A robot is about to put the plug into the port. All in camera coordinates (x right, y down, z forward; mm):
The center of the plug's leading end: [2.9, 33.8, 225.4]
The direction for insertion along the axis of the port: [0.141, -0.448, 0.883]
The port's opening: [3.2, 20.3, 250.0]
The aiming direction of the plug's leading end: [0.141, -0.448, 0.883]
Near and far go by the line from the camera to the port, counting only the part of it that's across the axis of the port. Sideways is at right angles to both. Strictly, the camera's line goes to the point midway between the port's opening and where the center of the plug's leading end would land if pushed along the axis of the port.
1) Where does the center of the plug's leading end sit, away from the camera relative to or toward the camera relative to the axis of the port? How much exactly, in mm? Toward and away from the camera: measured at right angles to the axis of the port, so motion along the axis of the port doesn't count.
away, 0.2 mm
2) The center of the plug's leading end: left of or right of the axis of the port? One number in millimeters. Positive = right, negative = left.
3.7
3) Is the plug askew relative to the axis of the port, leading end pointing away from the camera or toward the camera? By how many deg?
0°
